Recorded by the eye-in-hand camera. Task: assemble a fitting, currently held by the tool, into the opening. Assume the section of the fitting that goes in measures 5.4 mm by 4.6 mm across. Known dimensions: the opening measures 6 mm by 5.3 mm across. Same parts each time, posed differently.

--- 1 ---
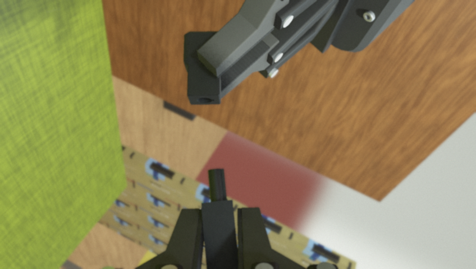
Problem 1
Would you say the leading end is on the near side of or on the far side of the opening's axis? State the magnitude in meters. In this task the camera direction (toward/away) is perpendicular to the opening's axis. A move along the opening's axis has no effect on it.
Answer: 0.0004 m to the near side
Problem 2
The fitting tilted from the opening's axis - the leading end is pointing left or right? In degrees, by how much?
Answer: 5 deg left

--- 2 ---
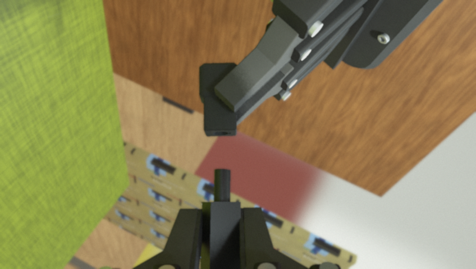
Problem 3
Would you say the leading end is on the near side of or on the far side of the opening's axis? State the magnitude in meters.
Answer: 0.0025 m to the near side
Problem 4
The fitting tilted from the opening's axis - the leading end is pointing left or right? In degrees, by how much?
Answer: 2 deg right

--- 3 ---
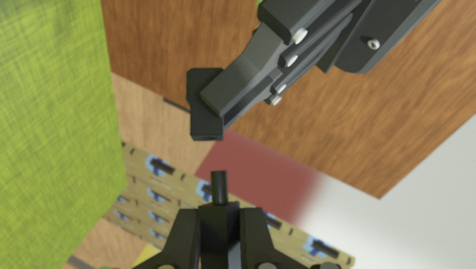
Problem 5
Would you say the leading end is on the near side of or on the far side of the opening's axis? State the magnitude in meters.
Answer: 0.0052 m to the near side
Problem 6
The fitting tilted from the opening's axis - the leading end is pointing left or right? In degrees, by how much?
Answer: 3 deg left

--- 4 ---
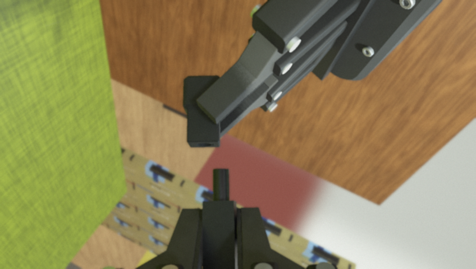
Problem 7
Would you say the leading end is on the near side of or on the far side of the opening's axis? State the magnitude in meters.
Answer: 0.0048 m to the near side
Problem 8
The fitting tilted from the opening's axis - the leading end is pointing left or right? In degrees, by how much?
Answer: 0 deg

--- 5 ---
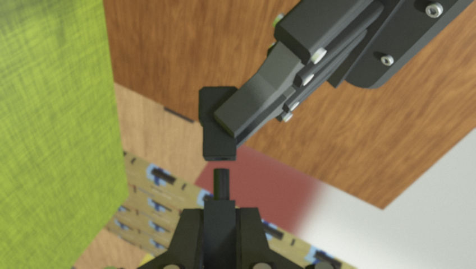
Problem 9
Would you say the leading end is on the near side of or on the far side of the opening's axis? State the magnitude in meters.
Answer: 0.0000 m
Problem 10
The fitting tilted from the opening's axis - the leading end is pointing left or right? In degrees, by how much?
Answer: 0 deg

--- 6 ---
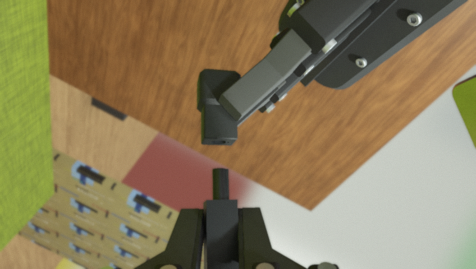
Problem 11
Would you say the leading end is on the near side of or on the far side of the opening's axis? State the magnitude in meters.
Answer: 0.0021 m to the far side
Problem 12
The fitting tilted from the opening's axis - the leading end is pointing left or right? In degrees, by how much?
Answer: 1 deg left

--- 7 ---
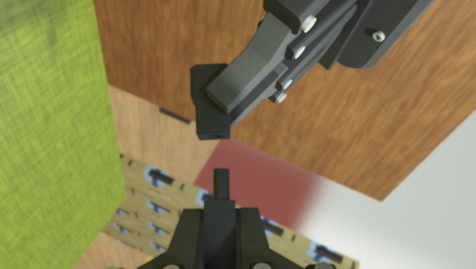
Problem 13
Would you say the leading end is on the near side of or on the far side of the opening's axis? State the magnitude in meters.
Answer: 0.0026 m to the far side
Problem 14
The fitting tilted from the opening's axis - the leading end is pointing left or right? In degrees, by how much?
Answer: 2 deg right

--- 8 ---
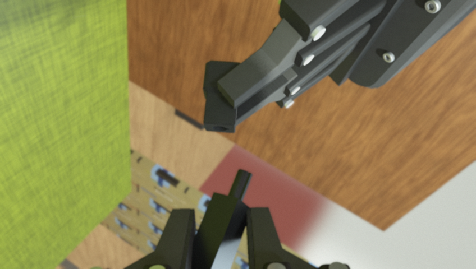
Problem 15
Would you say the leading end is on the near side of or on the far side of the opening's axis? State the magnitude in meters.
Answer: 0.0014 m to the near side
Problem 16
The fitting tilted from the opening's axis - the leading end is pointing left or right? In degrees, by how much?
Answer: 17 deg right
